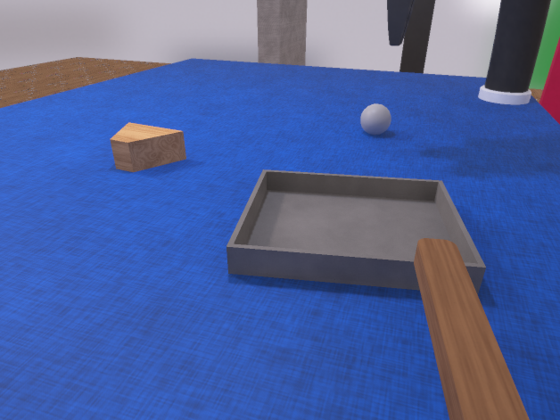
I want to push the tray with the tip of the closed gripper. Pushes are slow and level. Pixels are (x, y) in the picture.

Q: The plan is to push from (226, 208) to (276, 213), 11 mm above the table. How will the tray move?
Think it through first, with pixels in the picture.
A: In the picture, it goes mostly right.
The center of mass is at (349, 226). Projected to the push's height, it's at (350, 220).
The push's line passes through the center of mass.
Pushing right, through the center of mass, slides it with almost no turn.
Answer: It slides along with almost no turn.
